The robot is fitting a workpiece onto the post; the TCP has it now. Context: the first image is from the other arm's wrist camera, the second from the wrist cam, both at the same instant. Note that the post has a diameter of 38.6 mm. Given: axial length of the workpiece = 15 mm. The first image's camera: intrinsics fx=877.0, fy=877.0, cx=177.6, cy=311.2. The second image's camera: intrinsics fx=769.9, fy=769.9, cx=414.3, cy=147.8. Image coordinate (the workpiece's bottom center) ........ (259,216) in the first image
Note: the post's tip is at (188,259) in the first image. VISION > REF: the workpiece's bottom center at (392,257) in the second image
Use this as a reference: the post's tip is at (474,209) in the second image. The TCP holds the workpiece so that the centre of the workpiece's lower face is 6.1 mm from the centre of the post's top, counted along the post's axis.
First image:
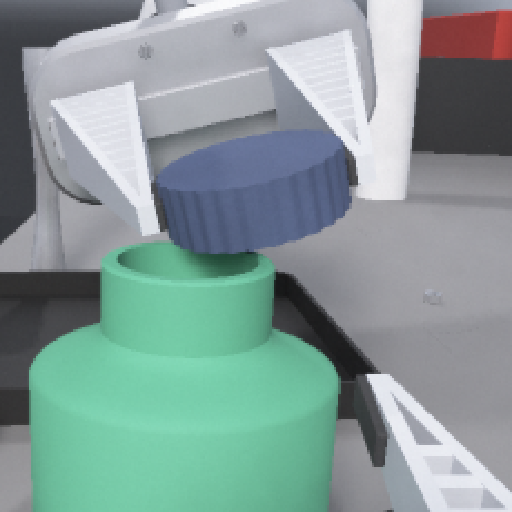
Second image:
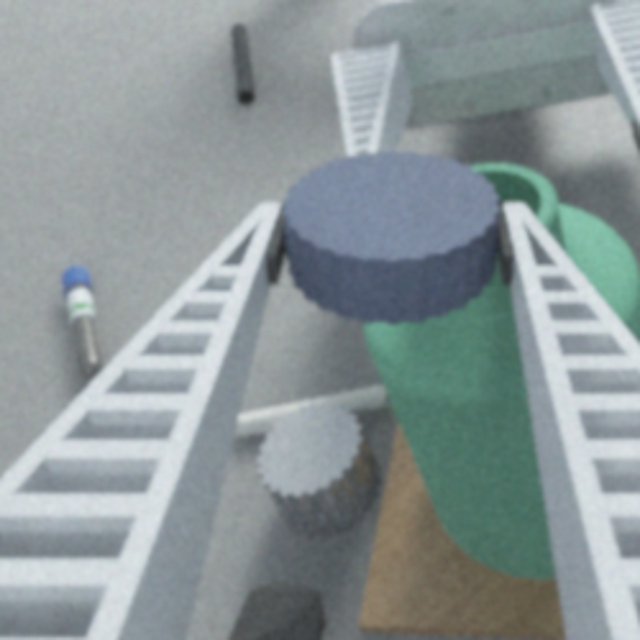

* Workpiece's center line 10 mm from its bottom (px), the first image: (251,177)
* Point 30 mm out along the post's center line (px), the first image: (192,121)
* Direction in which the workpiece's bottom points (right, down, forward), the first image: [0.22, 0.89, 0.40]
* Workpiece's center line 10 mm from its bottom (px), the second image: (392,218)
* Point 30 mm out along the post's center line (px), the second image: (445,101)
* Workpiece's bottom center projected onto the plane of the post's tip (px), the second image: (400,278)
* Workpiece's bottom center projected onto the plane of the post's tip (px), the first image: (257,241)
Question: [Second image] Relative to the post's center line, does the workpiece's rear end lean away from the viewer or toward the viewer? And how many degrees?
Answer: 4° away
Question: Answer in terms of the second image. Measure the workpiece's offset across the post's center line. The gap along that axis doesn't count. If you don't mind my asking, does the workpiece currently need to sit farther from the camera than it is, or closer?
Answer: farther
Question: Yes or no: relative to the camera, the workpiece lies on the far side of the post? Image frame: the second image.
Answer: No
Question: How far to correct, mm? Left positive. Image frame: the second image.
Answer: -20.9 mm
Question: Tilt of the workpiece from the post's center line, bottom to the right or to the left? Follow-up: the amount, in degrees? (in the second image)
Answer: 15° left
